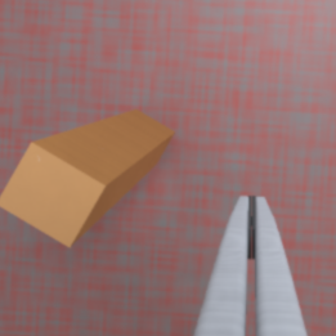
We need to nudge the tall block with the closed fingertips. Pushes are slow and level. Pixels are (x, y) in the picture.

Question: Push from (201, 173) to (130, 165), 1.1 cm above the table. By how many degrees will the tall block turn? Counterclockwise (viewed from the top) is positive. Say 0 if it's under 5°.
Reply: -47
